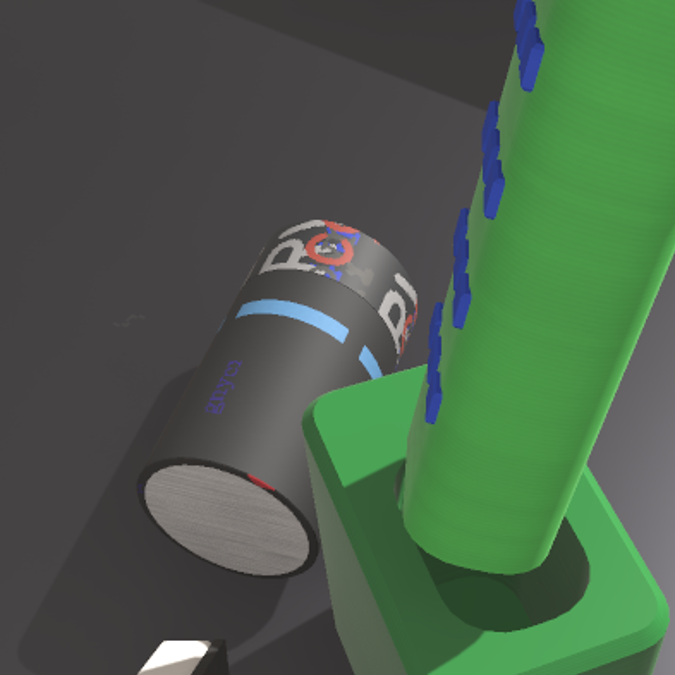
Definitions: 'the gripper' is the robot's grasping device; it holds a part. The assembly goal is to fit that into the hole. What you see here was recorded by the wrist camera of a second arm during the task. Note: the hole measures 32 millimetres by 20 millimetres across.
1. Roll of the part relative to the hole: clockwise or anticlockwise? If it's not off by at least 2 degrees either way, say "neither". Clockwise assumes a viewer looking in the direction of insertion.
clockwise
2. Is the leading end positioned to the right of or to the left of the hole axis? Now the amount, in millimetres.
2.0 mm left
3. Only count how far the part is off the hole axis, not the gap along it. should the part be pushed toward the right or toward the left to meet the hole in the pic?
toward the right
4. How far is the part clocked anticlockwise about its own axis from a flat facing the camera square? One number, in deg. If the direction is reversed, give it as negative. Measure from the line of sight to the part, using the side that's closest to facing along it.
12
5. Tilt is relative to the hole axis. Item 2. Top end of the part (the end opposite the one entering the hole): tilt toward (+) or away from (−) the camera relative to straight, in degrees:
-14°
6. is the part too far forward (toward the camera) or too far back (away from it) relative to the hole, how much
too far back, 0.6 mm
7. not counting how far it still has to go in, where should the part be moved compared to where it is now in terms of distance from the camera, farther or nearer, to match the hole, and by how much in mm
nearer, 0.6 mm
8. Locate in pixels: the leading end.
(475, 491)
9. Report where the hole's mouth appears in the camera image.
(489, 527)
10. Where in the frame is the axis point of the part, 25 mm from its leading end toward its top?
(534, 318)
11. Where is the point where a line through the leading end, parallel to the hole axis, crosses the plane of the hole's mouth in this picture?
(474, 522)
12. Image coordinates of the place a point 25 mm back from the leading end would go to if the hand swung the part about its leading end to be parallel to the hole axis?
(480, 346)
